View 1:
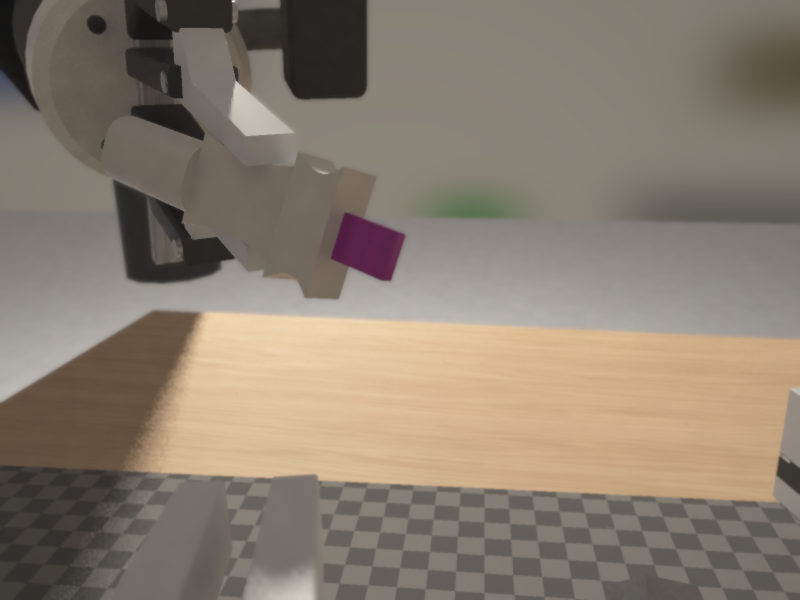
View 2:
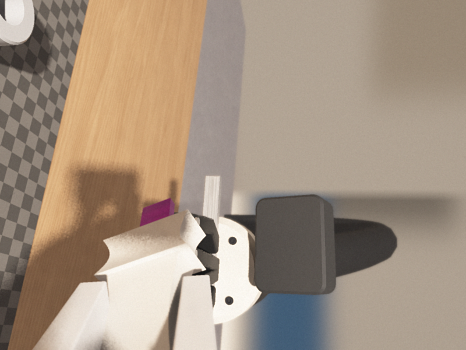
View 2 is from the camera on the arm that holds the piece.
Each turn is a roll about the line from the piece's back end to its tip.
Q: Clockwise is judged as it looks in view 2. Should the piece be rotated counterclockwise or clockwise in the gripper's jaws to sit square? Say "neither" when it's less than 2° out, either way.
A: clockwise

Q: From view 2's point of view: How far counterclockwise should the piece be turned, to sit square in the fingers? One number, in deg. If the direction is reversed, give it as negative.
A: -22
